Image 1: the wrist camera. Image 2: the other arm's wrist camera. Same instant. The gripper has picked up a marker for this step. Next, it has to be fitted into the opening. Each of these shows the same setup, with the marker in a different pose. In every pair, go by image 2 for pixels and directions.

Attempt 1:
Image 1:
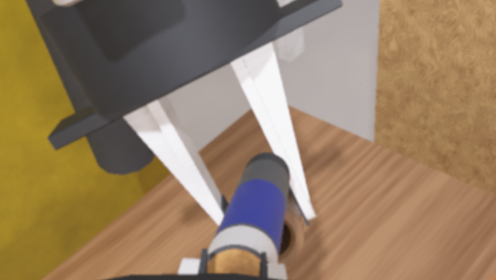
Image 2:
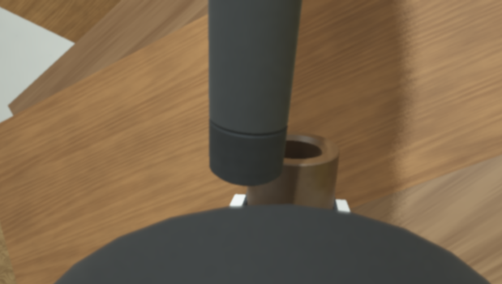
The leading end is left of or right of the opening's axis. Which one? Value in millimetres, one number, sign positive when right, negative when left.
-12.2
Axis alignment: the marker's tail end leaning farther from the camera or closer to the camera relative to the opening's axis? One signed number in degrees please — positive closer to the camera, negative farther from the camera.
5

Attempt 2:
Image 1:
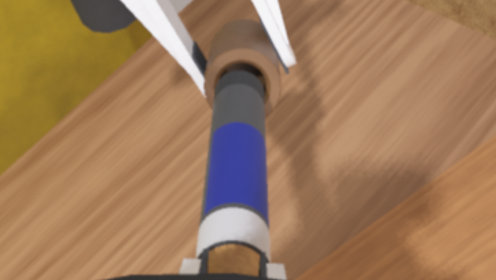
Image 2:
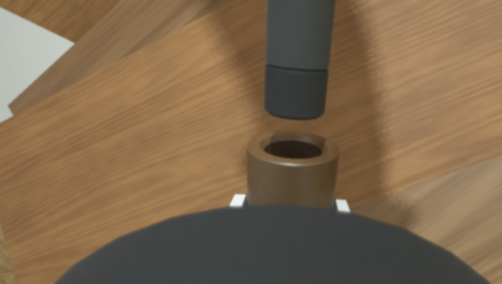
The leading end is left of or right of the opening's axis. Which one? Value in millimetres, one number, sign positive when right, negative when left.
-0.3
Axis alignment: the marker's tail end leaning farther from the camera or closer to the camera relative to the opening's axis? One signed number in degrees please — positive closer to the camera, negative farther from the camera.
-2

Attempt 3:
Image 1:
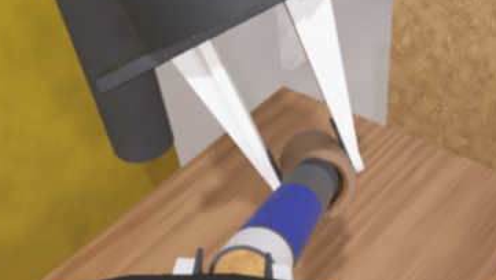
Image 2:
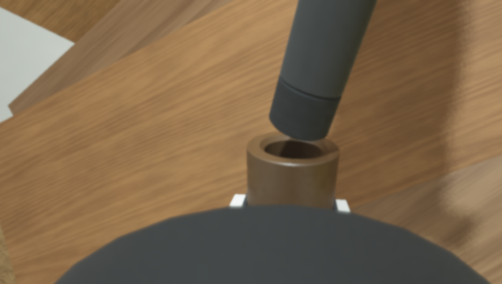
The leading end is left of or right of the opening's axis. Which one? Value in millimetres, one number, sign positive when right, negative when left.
0.9
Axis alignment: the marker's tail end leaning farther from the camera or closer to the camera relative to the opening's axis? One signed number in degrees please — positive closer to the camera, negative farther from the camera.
8

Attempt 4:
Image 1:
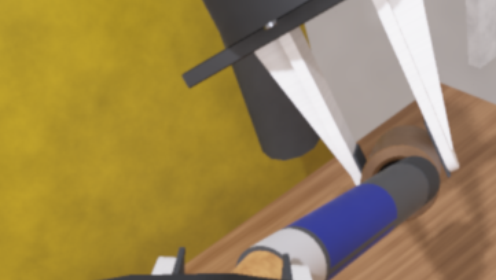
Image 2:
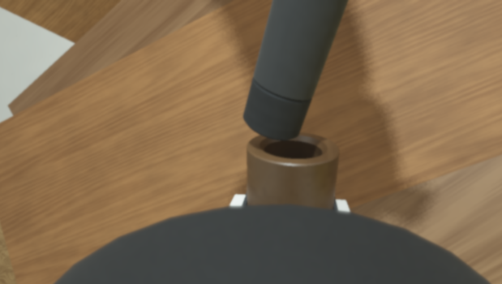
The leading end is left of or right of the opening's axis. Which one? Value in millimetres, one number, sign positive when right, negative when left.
-6.8
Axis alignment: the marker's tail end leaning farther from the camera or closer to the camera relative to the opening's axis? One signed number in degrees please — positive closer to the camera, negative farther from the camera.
9

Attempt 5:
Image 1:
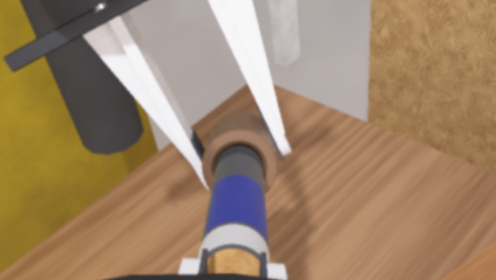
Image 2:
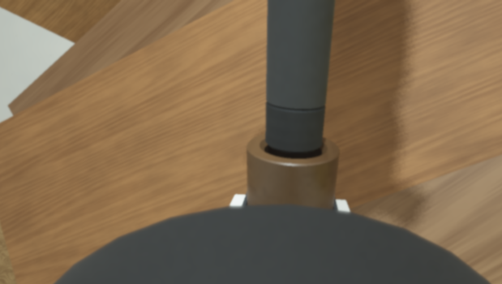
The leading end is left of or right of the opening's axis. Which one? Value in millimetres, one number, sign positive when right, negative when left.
0.0
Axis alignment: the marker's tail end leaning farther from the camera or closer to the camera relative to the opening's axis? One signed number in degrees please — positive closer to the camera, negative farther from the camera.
0
